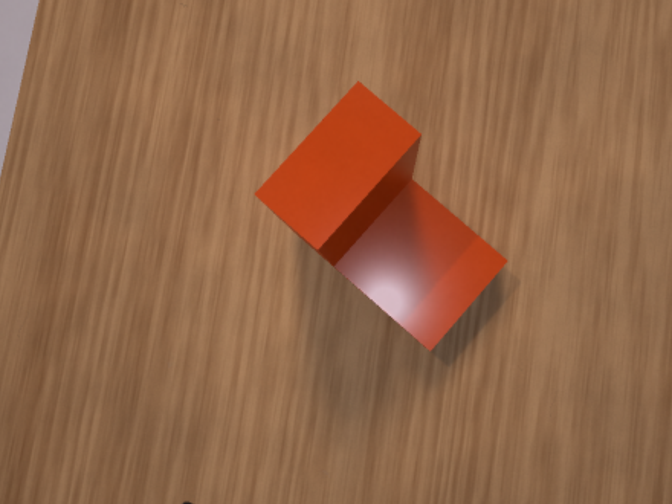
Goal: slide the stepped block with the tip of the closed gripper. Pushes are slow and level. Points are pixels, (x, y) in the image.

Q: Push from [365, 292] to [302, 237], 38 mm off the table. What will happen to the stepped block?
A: It slides, and turns clockwise by about 25° (seen from above).
